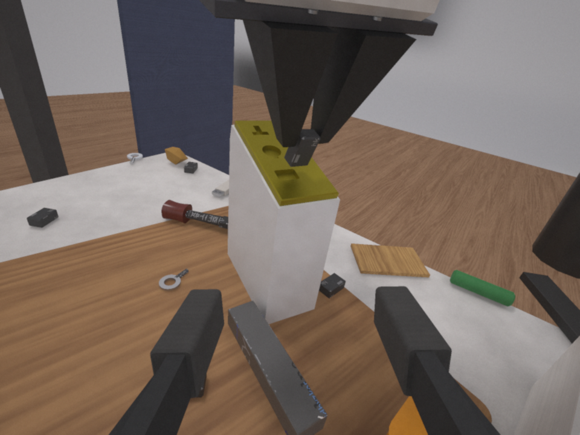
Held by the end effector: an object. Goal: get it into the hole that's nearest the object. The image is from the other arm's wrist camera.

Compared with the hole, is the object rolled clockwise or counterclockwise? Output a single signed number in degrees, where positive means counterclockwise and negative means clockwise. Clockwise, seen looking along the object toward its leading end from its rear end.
5

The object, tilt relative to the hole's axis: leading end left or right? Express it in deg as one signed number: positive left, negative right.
6

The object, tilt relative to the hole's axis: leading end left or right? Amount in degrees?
6° left

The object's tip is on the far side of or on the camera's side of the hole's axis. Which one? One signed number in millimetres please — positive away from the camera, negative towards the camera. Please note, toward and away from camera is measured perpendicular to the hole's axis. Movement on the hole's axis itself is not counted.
4.3

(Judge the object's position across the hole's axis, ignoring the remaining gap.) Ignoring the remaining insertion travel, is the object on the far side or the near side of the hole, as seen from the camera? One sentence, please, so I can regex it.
It is on the far side.

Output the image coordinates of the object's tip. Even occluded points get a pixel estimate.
[295, 162]

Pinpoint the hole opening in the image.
[287, 174]

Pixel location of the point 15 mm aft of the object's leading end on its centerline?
[304, 143]

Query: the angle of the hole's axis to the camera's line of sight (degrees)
54

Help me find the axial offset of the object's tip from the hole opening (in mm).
8.0

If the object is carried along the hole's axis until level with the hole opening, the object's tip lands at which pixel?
[292, 172]
